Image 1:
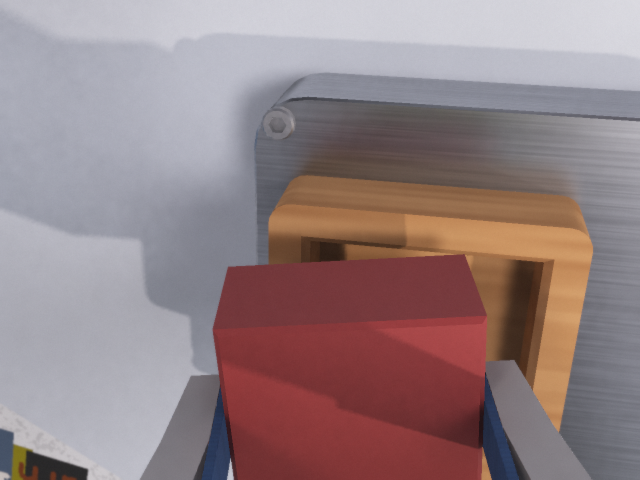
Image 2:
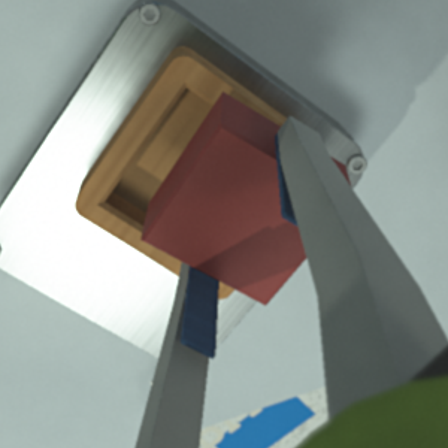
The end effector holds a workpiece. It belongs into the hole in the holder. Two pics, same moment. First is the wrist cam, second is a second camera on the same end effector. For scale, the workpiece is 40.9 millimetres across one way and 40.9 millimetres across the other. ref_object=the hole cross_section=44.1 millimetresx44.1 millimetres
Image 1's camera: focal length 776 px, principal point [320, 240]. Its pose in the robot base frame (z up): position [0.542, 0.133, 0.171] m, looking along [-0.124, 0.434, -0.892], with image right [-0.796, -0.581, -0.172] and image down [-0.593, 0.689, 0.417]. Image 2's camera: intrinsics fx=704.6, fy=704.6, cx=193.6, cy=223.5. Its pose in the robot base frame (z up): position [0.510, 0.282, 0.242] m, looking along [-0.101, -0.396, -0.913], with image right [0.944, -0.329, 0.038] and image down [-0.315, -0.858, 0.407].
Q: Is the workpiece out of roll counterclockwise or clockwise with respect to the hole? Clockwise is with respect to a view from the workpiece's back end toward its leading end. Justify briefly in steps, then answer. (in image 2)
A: Across its leading end, its midline runs from [186, 149] to [300, 214]
Matched to the hole, that would run from [190, 145] to [297, 218]
So it's rolled about 5° counterclockwise
=> counterclockwise

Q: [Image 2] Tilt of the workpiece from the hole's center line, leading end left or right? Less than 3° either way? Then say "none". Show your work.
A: Leading end at [244, 182]
20 mm back along its center line: [244, 218]
If it were straight, that would be at [252, 209]
The difference has a component of 9.4 px left
At about 3.79 px/mm, that's 9.4 / 3.79 = 2.5 mm
Its back end leans asin(2.5 / 20) = 7° that way, so its leading end points right
=> right

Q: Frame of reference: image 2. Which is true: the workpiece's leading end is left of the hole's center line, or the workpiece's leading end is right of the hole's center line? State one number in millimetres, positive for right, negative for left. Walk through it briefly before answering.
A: Leading end at [244, 182], hole at [203, 187]
Gap along the axis ≈ 12.4 mm
Pushed straight in, it lands at [240, 168]
Its miss has a component of 40.7 px right
Scale that way ≈ 3.26 px/mm
Offset = 40.7 / 3.26 = 12.5 mm
=> 12.5

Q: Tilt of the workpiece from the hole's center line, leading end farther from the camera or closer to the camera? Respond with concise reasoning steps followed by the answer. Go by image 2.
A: If it were straight, the workpiece would be seen about 22° from end-on
It's seen about 28° from end-on
Its back end leans 28 - 22 = 6° farther from the camera, so its leading end points closer to the camera
=> closer

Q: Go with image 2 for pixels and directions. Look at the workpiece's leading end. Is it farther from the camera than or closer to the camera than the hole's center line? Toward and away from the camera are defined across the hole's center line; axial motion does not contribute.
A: closer

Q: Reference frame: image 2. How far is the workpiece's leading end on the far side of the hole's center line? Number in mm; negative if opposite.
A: -3.4
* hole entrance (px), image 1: [415, 353]
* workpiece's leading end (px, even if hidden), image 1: [350, 356]
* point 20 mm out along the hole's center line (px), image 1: [408, 415]
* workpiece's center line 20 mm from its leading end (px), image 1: [354, 426]
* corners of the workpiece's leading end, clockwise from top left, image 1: [233, 268], [458, 256], [455, 436], [255, 445]
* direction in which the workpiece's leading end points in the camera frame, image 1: [0.01, -0.43, 0.90]
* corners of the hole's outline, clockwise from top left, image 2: [186, 88], [303, 170], [217, 275], [103, 203]
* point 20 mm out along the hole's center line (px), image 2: [206, 212]
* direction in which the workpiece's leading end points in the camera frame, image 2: [0.06, -0.53, 0.85]
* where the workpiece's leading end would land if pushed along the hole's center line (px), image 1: [359, 322]
